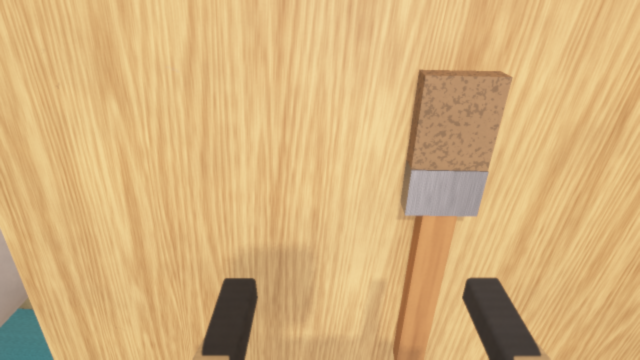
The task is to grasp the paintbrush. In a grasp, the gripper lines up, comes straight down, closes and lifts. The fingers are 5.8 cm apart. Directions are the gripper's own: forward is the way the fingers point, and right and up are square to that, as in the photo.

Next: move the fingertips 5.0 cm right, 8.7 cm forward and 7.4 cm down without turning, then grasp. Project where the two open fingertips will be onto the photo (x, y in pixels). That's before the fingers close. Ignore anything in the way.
(376, 272) and (476, 272)

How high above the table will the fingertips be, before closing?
0.8 cm

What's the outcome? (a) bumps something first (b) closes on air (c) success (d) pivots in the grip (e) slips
c

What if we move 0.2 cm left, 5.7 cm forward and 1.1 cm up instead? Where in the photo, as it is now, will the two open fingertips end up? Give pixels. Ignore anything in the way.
(272, 163) and (415, 163)

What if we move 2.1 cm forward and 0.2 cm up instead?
(266, 236) and (442, 236)
